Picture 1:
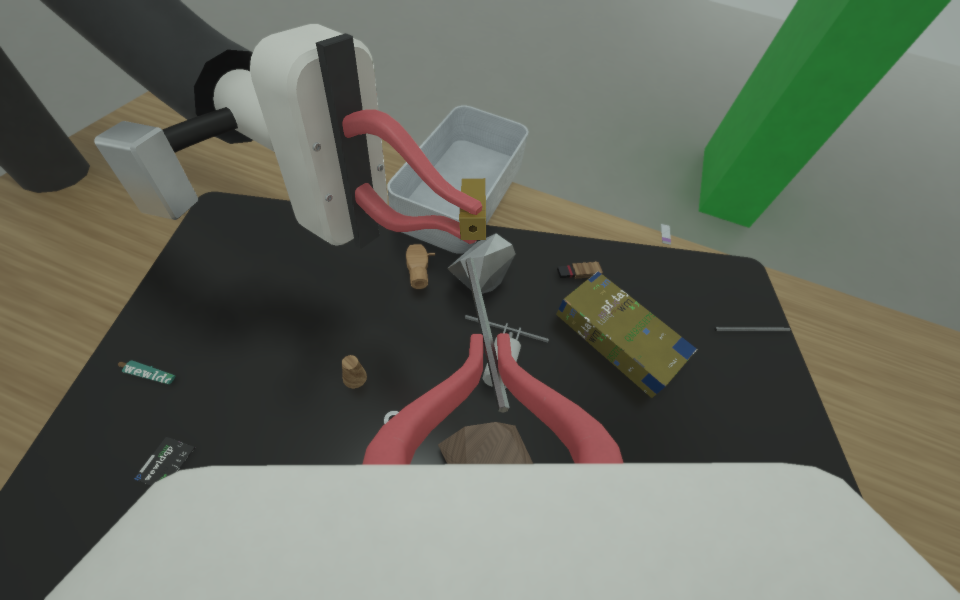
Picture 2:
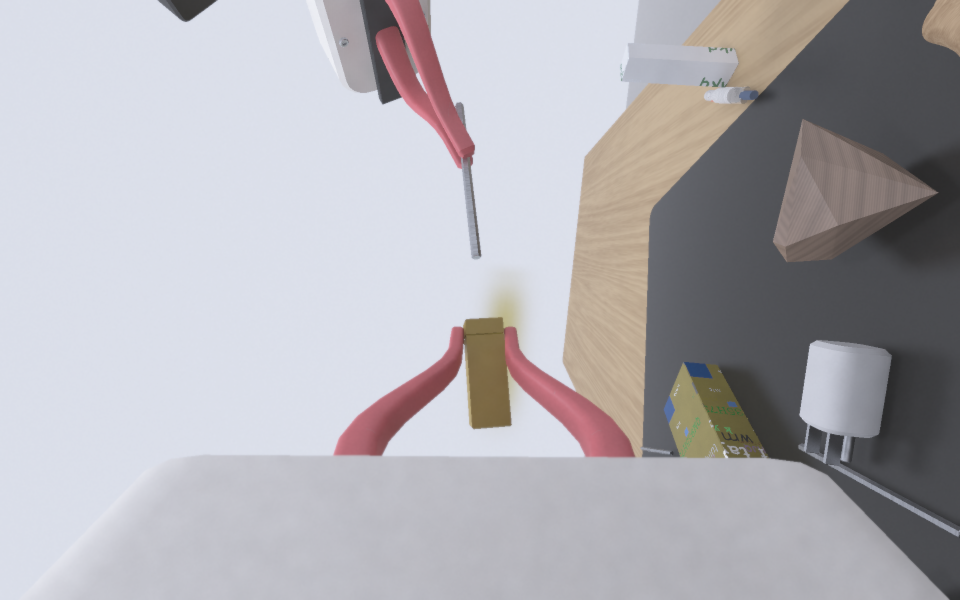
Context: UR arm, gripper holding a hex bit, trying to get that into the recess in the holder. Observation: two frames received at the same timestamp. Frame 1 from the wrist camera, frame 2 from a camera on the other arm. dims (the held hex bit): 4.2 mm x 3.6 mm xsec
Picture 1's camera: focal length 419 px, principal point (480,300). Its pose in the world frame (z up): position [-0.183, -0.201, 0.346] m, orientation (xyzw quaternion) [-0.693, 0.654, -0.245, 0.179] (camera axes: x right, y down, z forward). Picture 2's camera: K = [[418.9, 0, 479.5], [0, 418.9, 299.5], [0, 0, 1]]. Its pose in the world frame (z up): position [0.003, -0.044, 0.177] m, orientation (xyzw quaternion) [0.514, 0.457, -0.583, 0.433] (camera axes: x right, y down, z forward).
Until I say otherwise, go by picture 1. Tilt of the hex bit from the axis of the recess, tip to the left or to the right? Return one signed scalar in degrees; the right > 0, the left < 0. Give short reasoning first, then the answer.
Tip at (469,260)
50 mm back along its center line: (487,337)
If it were straight, that would be at (466,340)
The difference has a component of 20.6 px to the right
At about 2.47 px/mm, that's 20.6 / 2.47 = 8.3 mm
Its back end leans asin(8.3 / 50) = 10° that way, so its tip points to the left
So: -10

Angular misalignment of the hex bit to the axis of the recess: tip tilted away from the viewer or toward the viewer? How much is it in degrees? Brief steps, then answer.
Tip at (469,260)
50 mm back along its center line: (487,337)
If it were straight, that would be at (466,340)
The difference has a component of 2.3 px toward the viewer
At about 1.57 px/mm, that's 2.3 / 1.57 = 1.5 mm
Its back end leans asin(1.5 / 50) = 2° that way, so its tip points away from the viewer
So: Away, 2°

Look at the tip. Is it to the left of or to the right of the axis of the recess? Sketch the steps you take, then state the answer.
Tip at (469,260), recess at (472,229)
Gap along the axis ≈ 26.2 mm
Pushed straight in, it lands at (470,228)
Its miss has a component of 2.5 px to the left
Scale that way ≈ 1.88 px/mm
Offset = 2.5 / 1.88 = 1.3 mm
So: Left

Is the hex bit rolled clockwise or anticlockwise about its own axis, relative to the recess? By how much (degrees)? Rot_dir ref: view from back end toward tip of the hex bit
Unclear from this view: probably between 31° clockwise and 1° clockwise. A closer look or another angle would help.
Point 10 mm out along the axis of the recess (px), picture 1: (472,240)
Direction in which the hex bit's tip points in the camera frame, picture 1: [-0.16, -0.69, 0.71]
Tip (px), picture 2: (476,257)
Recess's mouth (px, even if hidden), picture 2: (482,320)
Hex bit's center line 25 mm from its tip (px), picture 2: (470,206)
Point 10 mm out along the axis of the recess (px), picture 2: (480,296)
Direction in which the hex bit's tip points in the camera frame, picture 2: [0.10, 0.92, -0.37]
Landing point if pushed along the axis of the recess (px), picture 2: (481,320)

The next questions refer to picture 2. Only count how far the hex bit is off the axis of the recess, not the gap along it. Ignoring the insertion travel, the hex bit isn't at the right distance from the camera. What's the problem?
It's too close to the camera.

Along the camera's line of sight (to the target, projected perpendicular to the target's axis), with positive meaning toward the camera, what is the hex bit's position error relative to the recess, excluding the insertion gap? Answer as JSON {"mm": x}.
{"mm": 1.3}
